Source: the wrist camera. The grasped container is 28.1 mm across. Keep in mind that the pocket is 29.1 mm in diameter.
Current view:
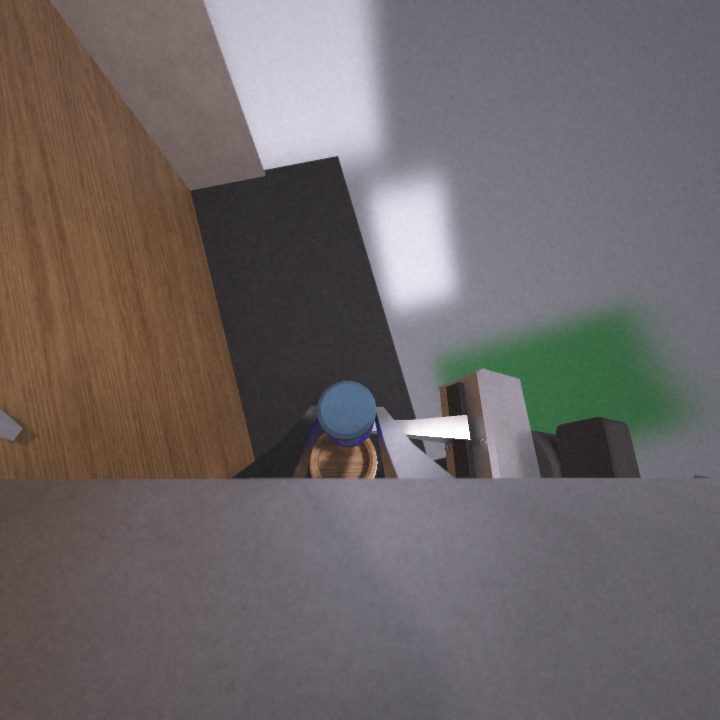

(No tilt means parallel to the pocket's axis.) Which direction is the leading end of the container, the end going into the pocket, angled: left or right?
right
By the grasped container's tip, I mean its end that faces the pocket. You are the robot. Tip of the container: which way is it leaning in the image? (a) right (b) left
a
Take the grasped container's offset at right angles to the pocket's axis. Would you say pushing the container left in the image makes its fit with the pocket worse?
No
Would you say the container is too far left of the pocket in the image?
No
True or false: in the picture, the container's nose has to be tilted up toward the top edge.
False
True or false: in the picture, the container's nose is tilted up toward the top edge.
True
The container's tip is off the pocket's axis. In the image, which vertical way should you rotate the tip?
Down
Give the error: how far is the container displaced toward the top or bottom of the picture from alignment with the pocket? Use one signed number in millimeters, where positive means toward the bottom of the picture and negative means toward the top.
-20 mm
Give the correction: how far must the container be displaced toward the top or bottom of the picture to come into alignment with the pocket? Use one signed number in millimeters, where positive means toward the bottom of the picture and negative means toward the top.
+20 mm
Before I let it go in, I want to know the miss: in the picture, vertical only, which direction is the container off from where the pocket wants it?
Up
